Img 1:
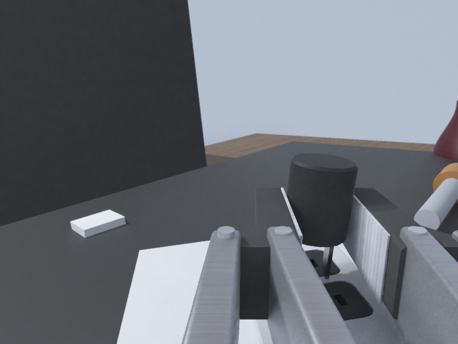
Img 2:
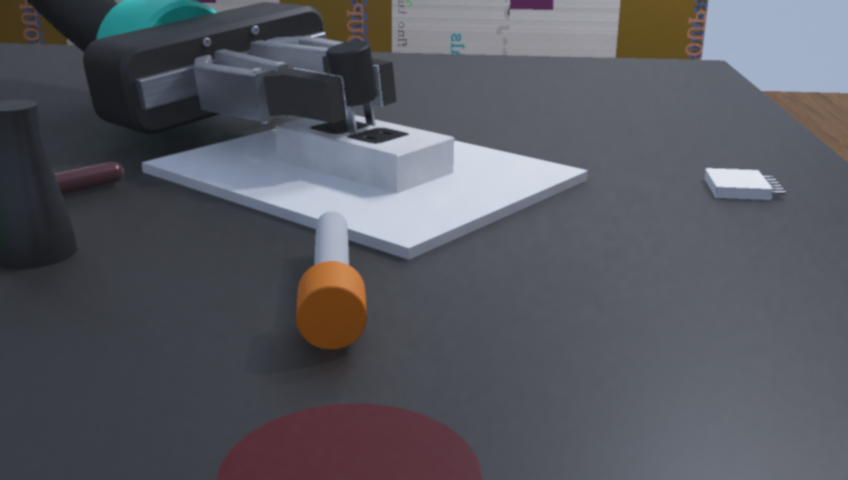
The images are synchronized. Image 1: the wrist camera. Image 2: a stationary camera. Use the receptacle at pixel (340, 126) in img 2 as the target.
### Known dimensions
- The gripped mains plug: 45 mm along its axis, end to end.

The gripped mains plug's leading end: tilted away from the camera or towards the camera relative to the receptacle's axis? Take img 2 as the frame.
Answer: Away
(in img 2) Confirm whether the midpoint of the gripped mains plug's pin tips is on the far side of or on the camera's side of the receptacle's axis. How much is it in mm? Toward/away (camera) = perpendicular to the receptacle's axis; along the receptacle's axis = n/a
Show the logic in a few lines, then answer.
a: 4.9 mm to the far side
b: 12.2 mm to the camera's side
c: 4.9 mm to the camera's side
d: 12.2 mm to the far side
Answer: Img 2: leading end at (362, 129), receptacle at (340, 126)
Img 1: leading end at (308, 274), receptacle at (321, 302)
Let g be the gap along the axis, d the offset away from img 2's camera, and s the offset to the right in img 2
s ≈ 11.7 mm
In img 2 it looks -1.7 mm out along the axis: 0.97 g + 0.25 d = -1.7
In img 1 it looks 9.8 mm out along the axis: 0.84 g - 0.47 d + 0.25 s = 9.8
Solving: g = 1.4 mm, d = -12.2 mm
Answer: b
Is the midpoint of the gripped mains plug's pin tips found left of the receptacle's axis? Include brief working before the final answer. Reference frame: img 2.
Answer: Leading end at (362, 129), receptacle at (340, 126)
Gap along the axis ≈ 1.4 mm
Pushed straight in, it lands at (362, 131)
Its miss has a component of 22.0 px right
Scale that way ≈ 1.87 px/mm
Offset = 22.0 / 1.87 = 11.8 mm
Answer: No
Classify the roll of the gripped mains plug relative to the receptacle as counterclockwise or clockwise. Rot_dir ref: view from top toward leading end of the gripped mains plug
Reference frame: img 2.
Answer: Clockwise
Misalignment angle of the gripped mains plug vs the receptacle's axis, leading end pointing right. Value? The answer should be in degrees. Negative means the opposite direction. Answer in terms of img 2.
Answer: 9
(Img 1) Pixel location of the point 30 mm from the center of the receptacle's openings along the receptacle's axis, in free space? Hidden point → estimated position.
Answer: (317, 218)
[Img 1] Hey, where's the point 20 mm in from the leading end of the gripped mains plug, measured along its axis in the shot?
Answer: (315, 225)
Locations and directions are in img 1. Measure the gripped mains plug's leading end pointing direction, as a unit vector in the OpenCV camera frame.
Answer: [-0.07, 0.96, 0.28]
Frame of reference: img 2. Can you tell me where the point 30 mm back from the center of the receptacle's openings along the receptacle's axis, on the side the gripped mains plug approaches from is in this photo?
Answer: (338, 71)
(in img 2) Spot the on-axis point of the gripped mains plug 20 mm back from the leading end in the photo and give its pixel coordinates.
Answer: (355, 93)
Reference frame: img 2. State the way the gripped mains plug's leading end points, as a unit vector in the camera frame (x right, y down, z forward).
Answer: [0.14, 0.89, 0.44]
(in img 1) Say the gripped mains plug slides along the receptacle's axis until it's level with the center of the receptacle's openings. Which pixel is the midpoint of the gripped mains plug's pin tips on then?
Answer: (308, 277)
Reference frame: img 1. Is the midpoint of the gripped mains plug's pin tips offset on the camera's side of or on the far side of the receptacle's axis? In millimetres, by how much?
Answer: 16.3 mm to the far side
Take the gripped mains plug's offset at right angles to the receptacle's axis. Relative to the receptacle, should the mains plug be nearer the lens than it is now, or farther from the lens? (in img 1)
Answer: Nearer
